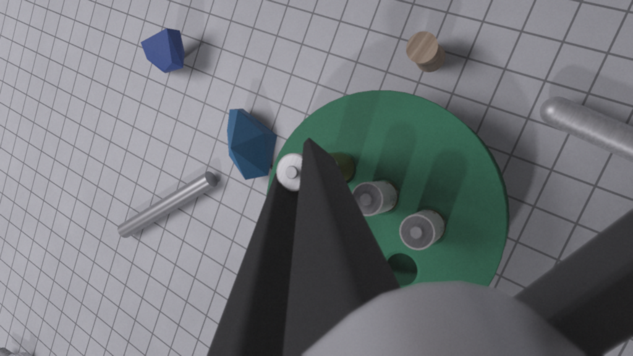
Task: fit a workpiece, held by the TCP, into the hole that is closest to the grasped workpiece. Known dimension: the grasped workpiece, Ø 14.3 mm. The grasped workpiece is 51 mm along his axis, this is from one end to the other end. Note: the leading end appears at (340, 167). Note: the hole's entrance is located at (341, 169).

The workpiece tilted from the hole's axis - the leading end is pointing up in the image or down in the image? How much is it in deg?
up, 3 deg
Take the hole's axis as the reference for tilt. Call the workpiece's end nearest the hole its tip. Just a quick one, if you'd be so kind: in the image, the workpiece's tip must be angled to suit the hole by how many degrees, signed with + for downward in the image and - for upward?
+3°
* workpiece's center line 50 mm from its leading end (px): (292, 172)
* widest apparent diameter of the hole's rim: 31 px
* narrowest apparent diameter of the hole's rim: 28 px
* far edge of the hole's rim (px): (327, 169)
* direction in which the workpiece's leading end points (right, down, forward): [0.41, -0.05, 0.91]
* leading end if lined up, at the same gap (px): (338, 169)
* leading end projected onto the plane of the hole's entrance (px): (342, 167)
